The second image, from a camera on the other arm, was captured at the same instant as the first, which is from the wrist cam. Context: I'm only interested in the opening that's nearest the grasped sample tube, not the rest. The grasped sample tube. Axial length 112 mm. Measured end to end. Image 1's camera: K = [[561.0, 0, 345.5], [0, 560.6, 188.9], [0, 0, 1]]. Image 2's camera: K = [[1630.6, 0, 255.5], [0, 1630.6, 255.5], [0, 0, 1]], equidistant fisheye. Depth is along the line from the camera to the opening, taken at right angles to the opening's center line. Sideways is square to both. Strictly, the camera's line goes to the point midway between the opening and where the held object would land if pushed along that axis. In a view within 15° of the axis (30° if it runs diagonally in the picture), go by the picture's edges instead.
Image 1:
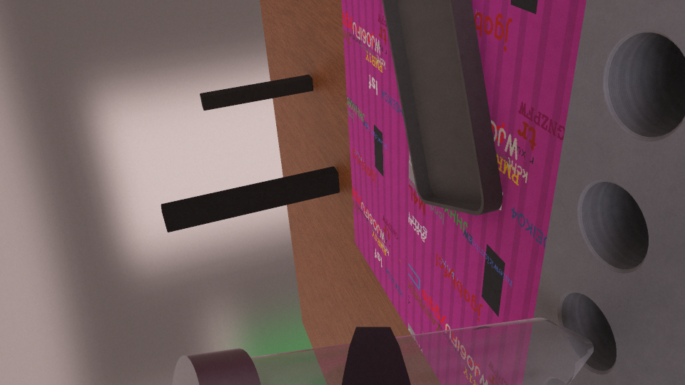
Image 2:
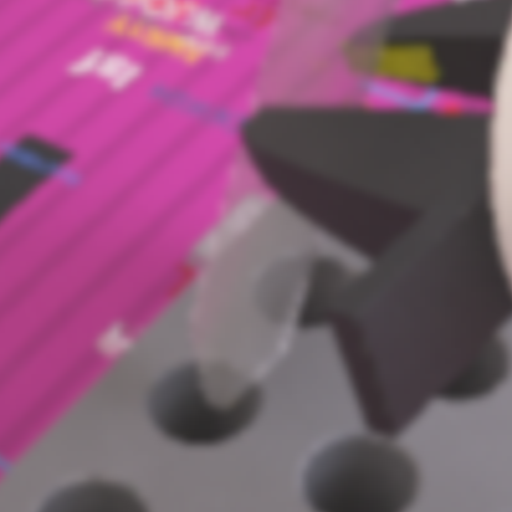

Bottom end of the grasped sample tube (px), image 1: (586, 346)
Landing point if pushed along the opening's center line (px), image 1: (594, 343)
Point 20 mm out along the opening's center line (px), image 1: (525, 352)
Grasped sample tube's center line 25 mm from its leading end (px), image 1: (524, 358)
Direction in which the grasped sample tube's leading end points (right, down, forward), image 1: [0.86, 0.02, 0.51]
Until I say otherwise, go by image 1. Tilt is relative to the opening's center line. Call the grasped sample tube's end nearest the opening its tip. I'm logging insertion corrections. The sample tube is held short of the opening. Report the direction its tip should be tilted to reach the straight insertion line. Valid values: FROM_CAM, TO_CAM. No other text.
TO_CAM
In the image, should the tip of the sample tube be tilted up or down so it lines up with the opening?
up
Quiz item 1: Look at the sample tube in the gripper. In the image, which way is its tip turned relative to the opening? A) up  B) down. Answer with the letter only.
B
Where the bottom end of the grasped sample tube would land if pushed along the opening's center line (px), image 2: (218, 409)
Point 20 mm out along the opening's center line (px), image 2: (197, 333)
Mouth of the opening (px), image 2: (203, 399)
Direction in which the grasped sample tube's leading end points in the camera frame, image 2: [-0.25, 0.82, 0.52]
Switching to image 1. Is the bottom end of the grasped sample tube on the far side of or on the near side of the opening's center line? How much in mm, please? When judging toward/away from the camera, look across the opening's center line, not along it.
1.9 mm to the near side
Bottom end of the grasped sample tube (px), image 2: (217, 400)
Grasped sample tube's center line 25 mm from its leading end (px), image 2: (248, 300)
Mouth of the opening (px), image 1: (585, 332)
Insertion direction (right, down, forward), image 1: [0.94, -0.22, 0.25]
